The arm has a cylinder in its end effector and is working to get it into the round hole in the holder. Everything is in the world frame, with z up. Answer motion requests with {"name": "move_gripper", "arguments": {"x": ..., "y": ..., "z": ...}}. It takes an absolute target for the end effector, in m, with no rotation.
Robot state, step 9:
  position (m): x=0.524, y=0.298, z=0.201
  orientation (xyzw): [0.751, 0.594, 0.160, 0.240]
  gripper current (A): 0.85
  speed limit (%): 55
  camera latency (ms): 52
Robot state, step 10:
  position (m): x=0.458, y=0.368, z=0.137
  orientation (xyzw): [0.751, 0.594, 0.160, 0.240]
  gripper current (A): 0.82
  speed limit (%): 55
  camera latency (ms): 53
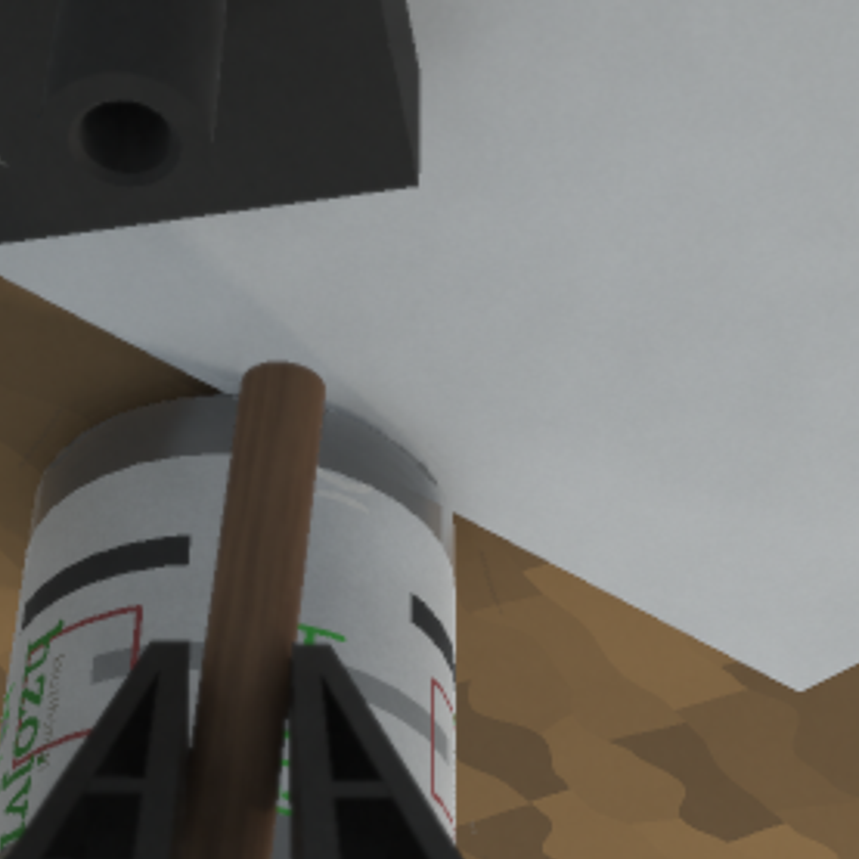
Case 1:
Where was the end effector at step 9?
x=0.524, y=0.298, z=0.201
